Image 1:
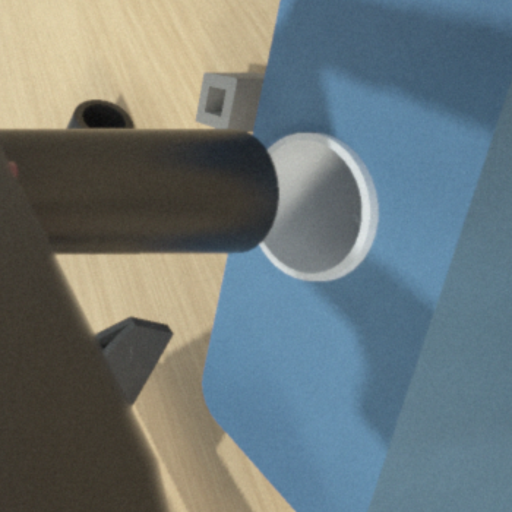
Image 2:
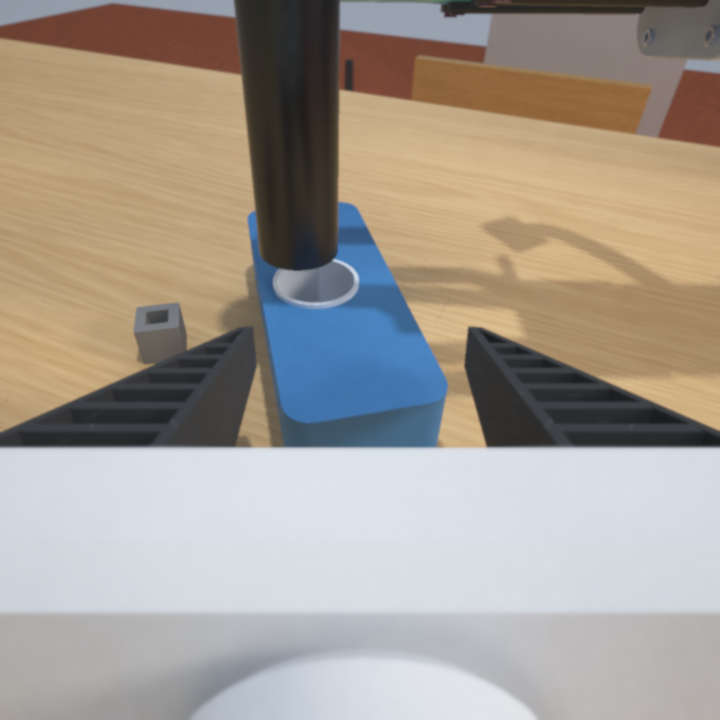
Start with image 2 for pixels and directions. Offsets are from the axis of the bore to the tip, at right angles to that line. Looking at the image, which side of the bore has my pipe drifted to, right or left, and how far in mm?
Left, 6 mm
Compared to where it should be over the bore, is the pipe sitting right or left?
left
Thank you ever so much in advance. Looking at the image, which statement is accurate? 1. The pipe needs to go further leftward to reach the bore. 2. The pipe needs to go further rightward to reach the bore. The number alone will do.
2
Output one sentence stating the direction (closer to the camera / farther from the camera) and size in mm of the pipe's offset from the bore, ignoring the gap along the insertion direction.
The pipe is 1 mm farther from the camera.
